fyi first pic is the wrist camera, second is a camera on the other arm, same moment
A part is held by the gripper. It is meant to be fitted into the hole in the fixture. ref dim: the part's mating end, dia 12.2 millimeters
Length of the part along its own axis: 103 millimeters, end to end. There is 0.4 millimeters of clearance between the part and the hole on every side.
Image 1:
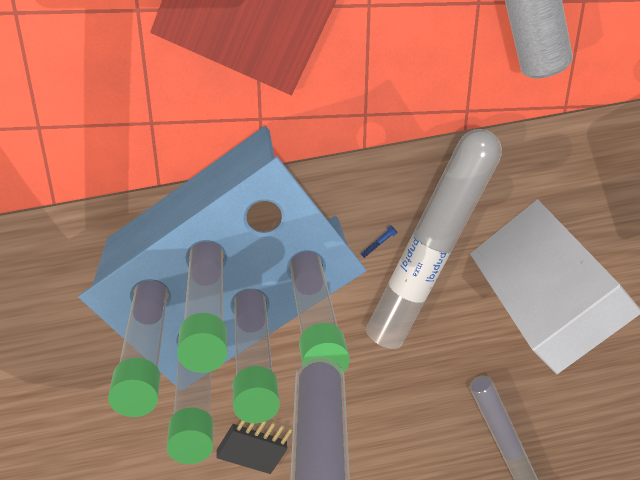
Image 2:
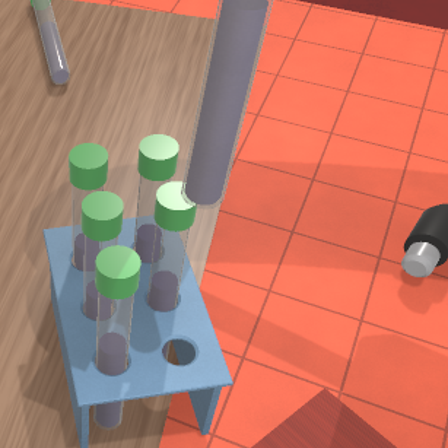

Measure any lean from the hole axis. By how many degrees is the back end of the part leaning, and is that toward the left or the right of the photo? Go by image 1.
7°, toward the left.

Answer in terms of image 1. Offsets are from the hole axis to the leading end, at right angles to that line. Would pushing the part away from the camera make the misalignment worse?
Yes

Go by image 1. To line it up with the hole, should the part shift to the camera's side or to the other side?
the camera's side

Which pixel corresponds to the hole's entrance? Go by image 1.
(264,218)

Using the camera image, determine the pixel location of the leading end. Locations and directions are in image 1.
(320,374)

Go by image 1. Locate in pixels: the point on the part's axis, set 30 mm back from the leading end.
(320,466)

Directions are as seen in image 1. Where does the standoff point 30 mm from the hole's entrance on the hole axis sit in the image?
(269,259)

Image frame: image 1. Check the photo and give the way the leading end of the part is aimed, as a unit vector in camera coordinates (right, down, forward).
[0.00, -0.47, 0.88]

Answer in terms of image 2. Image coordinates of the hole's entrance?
(179,350)

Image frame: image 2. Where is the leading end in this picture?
(201,197)

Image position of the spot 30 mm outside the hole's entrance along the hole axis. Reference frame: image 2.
(188,302)

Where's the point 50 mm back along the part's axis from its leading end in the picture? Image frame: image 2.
(239,29)

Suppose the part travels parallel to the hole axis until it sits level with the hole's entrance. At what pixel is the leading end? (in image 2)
(170,368)

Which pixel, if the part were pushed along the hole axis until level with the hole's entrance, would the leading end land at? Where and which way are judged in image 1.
(289,217)

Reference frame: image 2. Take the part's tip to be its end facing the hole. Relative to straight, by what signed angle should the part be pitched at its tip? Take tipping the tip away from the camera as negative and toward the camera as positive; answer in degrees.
-7°

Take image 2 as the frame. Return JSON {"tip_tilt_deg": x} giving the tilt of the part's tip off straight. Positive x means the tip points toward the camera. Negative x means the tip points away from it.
{"tip_tilt_deg": 7}
